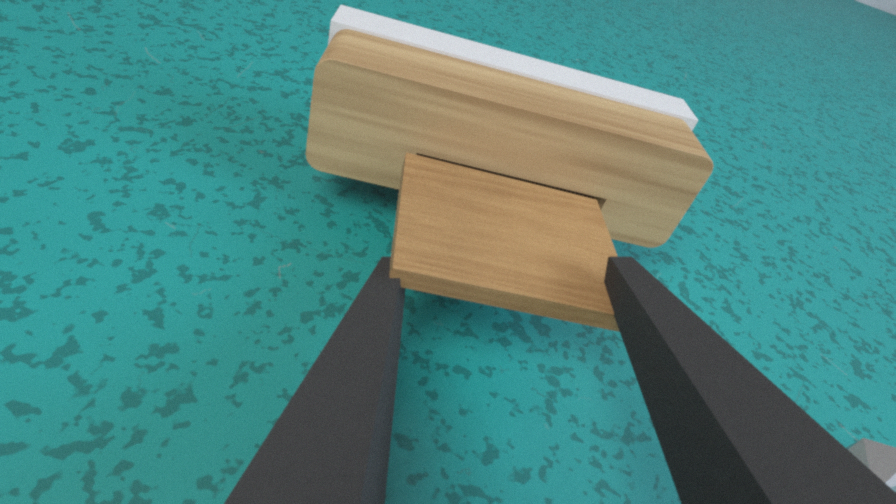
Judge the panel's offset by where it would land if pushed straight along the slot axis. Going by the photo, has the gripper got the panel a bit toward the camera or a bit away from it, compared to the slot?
A bit toward the camera, 2.5 mm.
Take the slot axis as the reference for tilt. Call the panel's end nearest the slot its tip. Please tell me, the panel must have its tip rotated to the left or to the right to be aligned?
To the right.
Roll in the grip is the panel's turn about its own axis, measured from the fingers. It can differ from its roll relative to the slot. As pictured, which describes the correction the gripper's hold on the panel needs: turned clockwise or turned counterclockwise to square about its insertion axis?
It needs to be turned counterclockwise.
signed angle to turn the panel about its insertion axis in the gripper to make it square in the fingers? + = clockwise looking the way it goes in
-16°
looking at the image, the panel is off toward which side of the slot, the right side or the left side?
the left side
